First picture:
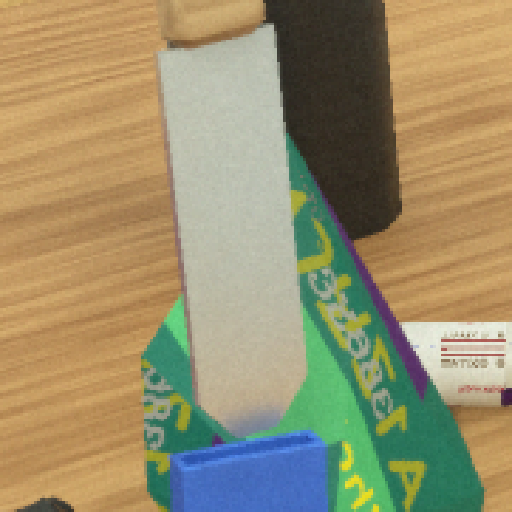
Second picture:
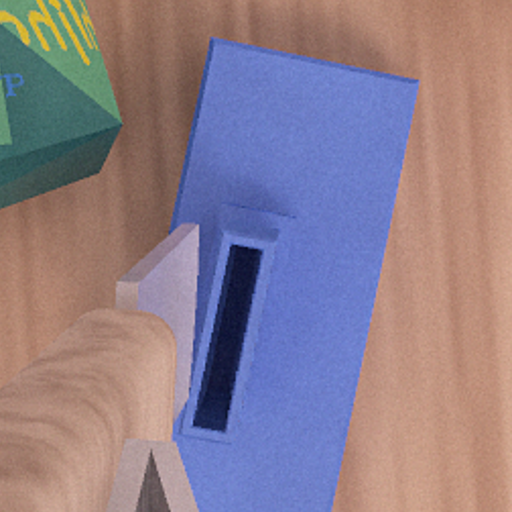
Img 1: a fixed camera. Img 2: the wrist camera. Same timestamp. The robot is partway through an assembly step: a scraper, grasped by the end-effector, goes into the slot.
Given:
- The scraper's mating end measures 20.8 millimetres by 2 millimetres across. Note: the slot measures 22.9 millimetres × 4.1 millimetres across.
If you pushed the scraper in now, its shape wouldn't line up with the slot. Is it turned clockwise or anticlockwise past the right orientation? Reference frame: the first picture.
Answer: It's turned anticlockwise past it.
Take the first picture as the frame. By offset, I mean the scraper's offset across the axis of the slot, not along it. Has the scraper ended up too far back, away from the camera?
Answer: Yes
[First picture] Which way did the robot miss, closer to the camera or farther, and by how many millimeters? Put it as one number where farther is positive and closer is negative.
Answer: +6.1 mm
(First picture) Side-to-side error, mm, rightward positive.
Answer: 1.5 mm
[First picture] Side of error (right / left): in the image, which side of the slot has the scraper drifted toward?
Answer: Right
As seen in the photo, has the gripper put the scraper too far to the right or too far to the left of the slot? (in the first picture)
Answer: It has put it too far to the right.
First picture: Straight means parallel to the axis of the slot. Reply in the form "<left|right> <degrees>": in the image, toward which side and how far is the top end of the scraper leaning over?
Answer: left 4.1
